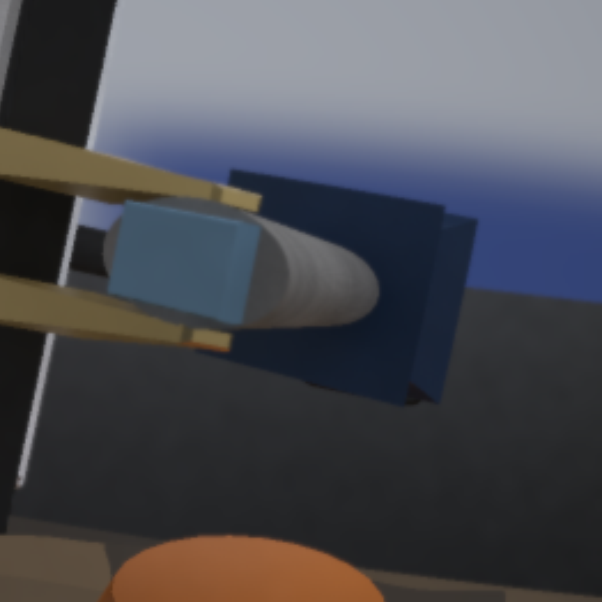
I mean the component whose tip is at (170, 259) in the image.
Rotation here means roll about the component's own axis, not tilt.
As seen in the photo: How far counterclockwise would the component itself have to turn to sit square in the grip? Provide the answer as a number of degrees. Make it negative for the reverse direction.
1
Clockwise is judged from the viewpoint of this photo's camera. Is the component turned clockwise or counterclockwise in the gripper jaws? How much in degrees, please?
1° clockwise
